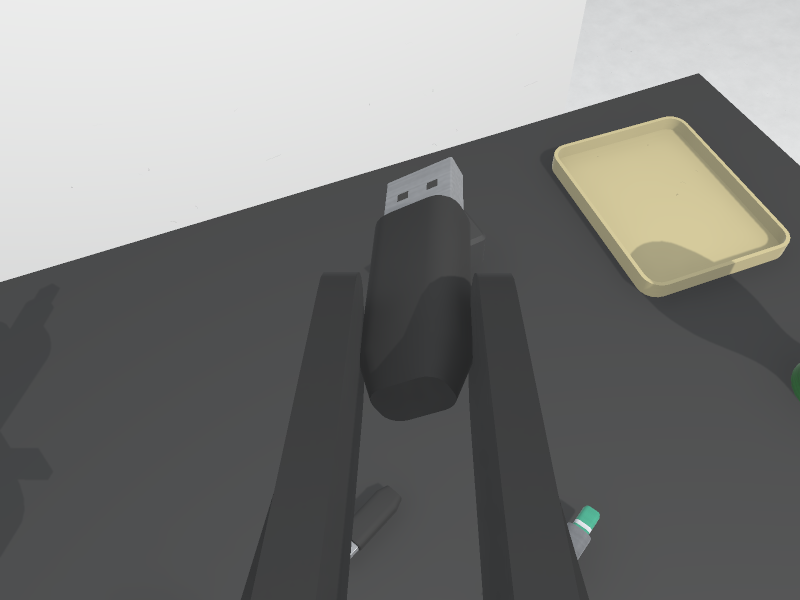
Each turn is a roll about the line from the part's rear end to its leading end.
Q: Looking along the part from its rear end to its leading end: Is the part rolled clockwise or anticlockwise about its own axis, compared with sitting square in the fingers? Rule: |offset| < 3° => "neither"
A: Anticlockwise
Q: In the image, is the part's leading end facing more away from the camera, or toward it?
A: Away
